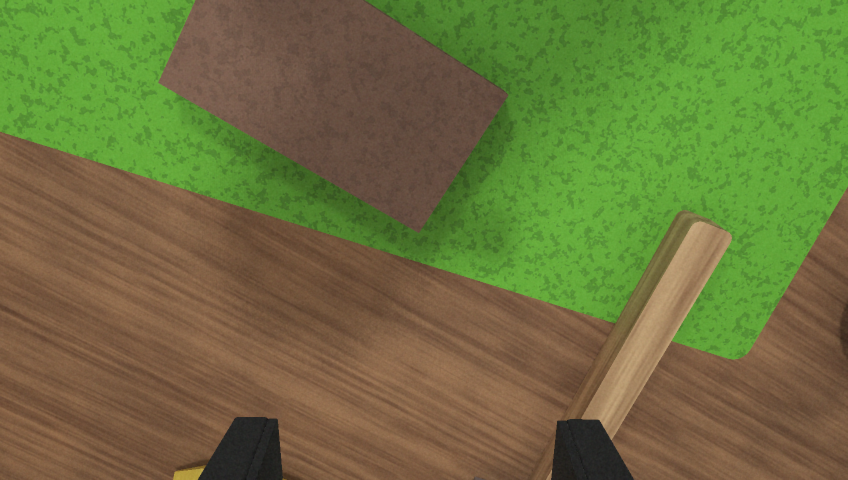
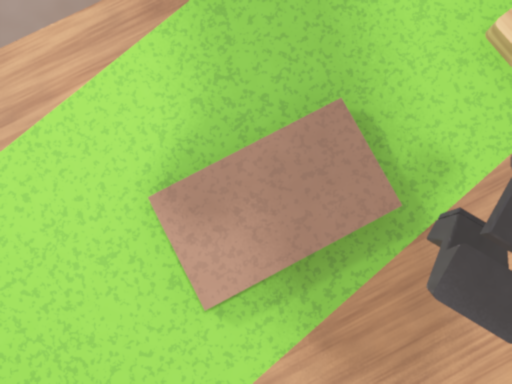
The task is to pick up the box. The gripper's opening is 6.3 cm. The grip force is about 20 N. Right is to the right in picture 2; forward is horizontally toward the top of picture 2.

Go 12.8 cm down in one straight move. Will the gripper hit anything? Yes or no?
No
